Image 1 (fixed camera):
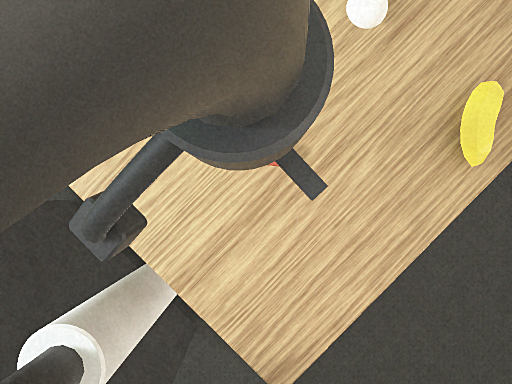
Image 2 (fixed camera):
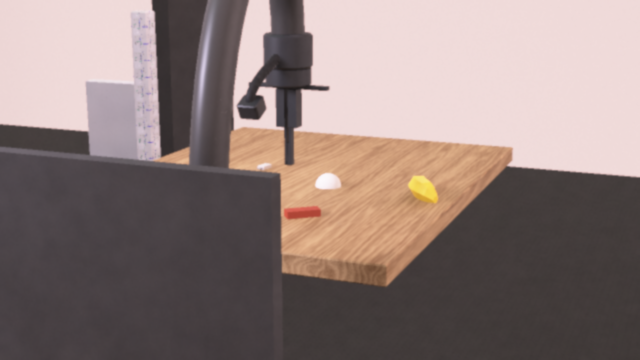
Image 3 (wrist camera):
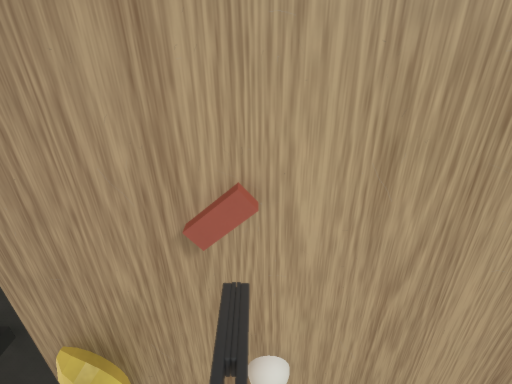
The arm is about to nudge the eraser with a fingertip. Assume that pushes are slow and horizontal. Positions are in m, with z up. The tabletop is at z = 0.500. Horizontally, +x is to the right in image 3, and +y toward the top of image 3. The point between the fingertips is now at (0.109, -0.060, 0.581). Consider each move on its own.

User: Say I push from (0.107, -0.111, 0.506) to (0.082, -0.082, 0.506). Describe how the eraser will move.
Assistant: It slides, and turns clockwise by about 25° (seen from above).

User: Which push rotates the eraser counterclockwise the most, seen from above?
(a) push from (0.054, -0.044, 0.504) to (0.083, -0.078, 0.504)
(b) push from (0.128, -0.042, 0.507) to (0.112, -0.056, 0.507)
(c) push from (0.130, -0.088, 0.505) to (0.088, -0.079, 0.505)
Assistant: (a)

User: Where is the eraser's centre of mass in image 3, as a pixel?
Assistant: (220, 217)

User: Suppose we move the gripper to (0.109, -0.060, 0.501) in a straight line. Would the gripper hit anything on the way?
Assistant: Yes

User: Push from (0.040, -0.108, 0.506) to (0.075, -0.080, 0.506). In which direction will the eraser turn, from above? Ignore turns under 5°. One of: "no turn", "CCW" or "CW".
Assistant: no turn

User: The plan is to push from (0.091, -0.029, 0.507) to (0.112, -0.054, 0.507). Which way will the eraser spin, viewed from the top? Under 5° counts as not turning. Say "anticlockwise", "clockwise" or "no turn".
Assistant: clockwise

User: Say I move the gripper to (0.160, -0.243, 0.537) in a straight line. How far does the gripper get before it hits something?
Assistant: All the way

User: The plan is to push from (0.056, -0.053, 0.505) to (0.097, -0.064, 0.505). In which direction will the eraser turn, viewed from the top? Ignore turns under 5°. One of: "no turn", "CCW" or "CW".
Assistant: CW

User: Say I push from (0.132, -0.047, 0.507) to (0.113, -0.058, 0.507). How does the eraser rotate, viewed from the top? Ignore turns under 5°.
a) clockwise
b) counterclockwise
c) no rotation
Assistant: c

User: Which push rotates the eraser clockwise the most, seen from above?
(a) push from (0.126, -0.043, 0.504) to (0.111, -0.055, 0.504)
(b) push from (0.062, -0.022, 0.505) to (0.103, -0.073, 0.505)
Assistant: (b)

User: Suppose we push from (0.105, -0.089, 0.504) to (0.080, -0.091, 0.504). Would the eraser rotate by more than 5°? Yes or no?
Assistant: Yes
